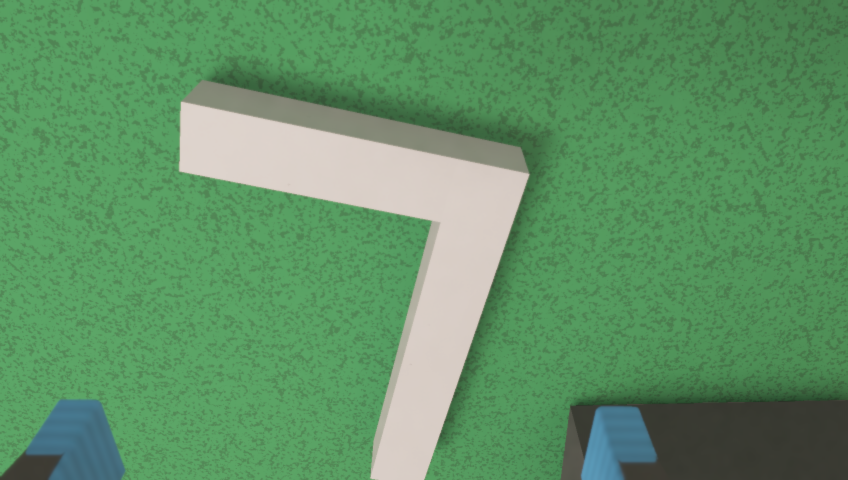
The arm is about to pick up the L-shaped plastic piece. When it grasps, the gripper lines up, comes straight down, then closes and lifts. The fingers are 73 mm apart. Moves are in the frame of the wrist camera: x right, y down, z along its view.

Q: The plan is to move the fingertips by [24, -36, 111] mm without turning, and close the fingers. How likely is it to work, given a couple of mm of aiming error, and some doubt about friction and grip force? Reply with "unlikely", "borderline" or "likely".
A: likely
